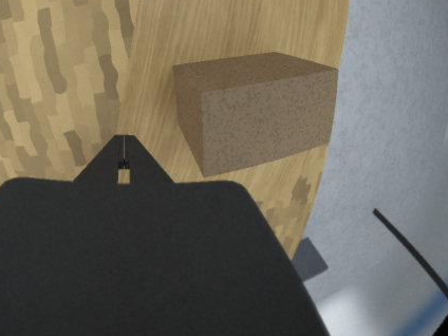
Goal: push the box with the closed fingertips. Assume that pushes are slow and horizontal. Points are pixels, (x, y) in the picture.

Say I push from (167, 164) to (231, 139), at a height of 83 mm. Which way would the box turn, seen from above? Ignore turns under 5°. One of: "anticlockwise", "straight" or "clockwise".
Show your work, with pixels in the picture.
In the picture, it goes mostly right.
The center of mass is at (250, 101). Projected to the push's height, it's at (275, 119).
The push's line passes through the center of mass.
Pushing right, through the center of mass, slides it with almost no turn.
Answer: straight
